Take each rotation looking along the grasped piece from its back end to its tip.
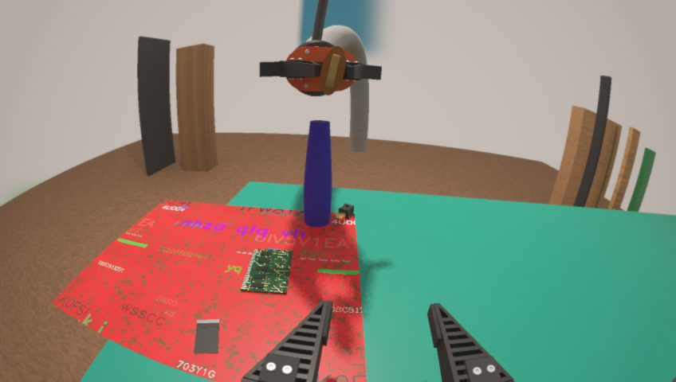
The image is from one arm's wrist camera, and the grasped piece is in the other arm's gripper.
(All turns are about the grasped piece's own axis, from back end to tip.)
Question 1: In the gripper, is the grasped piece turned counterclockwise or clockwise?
Counterclockwise

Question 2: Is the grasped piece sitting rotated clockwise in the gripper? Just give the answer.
No

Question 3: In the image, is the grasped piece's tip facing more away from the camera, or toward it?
Toward
